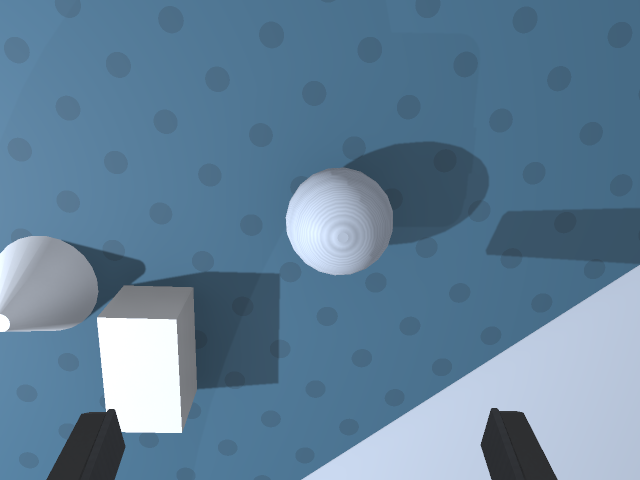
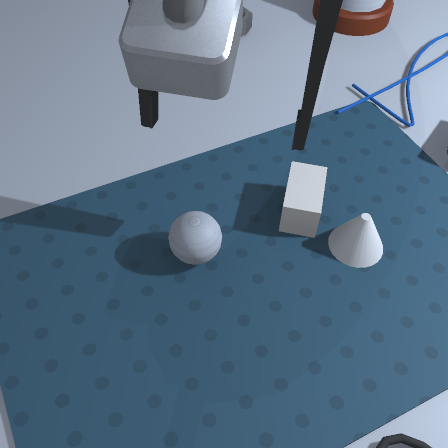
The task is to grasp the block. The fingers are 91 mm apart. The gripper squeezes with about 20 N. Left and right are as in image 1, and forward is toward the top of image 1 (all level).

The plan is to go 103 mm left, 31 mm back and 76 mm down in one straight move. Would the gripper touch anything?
Yes.
